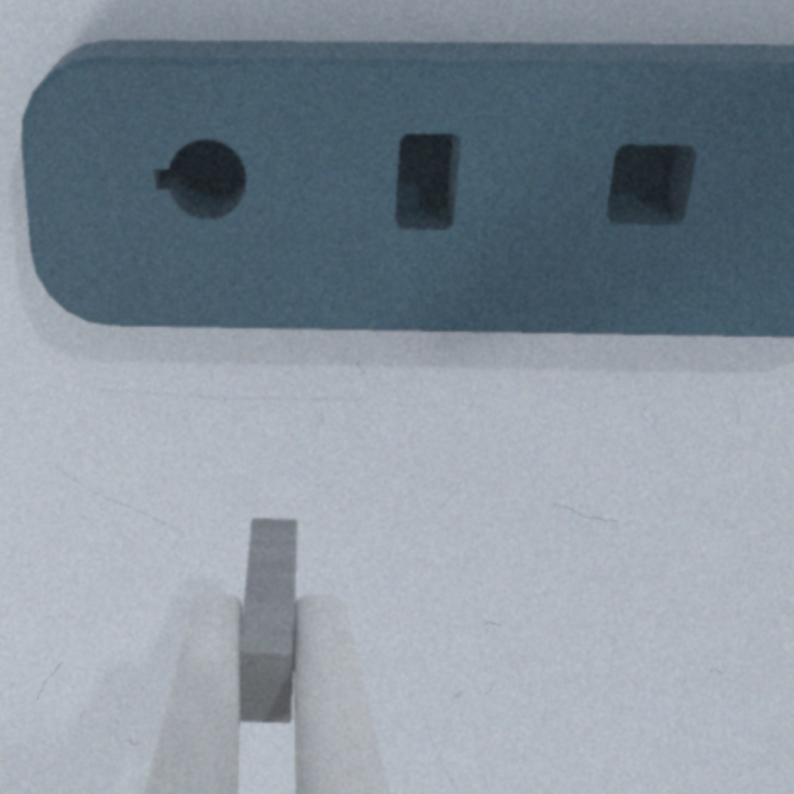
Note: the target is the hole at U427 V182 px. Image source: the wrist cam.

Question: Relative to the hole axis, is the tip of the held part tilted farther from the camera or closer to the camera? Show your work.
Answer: If it were straight, the held part would be seen about 31° from end-on
It's seen about 33° from end-on
Its rear end leans 33 - 31 = 2° farther from the camera, so its tip points closer to the camera
So: Closer
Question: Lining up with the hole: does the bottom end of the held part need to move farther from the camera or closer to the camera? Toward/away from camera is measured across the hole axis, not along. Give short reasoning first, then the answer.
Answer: Tip at (274, 552), hole at (427, 182)
Gap along the axis ≈ 17.2 mm
Pushed straight in, it lands at (278, 483)
Its miss has a component of 290.4 px farther from the camera
Scale that way ≈ 7.86 px/mm
Offset = 290.4 / 7.86 = 36.9 mm
So: Closer
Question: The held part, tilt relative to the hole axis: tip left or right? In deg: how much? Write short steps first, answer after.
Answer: Tip at (274, 552)
20 mm back along its center line: (267, 654)
If it were straight, that would be at (268, 649)
The difference has a component of 0.9 px left
At about 9.5 px/mm, that's 0.9 / 9.5 = 0.1 mm
Its rear end leans asin(0.1 / 20) = 0° that way
So: 0 degrees
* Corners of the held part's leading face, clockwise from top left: (251, 517), (297, 518), (296, 585), (251, 584)
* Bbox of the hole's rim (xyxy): [394, 133, 461, 230]
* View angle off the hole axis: 16 degrees
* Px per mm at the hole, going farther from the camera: 9.0
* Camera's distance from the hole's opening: 16.0 cm
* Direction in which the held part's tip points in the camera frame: [0.05, -0.57, 0.82]
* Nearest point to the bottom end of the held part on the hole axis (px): (438, 230)
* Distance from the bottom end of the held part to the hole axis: 41.6 mm
